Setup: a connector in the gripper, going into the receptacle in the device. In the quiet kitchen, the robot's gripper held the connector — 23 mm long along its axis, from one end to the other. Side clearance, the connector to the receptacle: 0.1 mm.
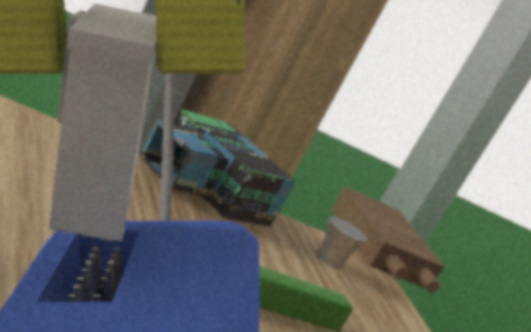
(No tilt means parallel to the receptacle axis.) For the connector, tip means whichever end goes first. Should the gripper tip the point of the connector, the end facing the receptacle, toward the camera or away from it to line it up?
Toward the camera

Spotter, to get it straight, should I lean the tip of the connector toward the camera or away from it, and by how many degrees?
Toward the camera, 2°

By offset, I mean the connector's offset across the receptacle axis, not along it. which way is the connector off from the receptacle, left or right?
right

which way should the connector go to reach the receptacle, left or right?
left

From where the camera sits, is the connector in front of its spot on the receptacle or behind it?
behind

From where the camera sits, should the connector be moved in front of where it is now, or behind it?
in front

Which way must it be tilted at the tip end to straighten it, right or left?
right

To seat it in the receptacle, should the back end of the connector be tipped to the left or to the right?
left

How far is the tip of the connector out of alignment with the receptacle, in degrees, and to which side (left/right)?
12 degrees, left
